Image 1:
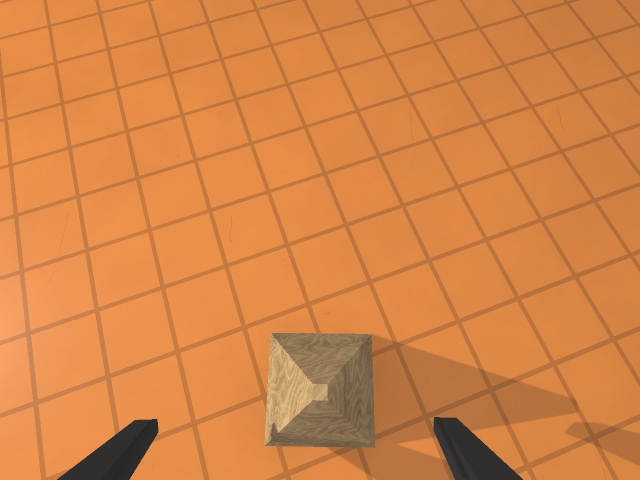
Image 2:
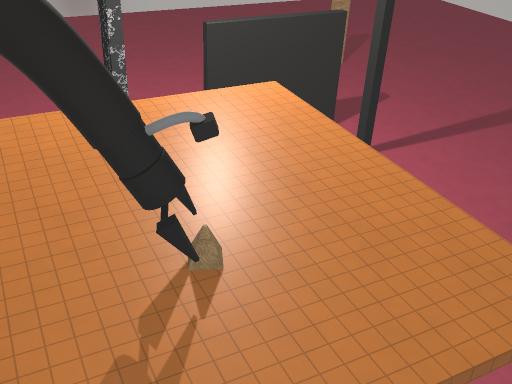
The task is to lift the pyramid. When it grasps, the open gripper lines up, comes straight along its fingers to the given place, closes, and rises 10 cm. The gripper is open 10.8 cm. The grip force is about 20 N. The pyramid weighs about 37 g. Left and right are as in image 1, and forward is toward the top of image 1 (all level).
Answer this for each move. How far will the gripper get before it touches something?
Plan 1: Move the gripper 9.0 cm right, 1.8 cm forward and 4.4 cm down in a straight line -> About 4.9 cm
